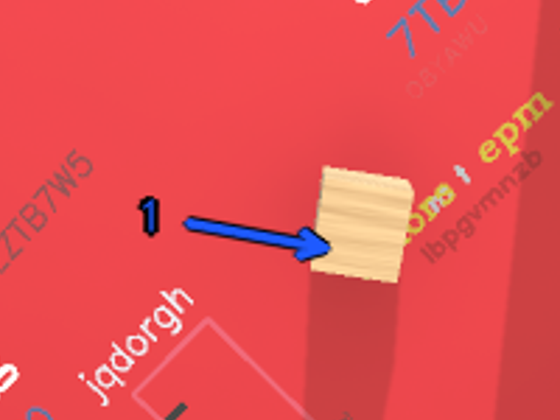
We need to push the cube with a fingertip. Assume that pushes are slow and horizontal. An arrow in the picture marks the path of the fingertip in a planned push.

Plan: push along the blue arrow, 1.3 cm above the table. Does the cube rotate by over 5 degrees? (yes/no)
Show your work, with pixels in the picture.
The push goes from (189, 223) to (324, 247).
In the picture, it goes mostly right.
The center of mass is at (359, 223).
The push's line passes below the center of mass.
Pushing right, below the center of mass, turns it counterclockwise.
Answer: yes
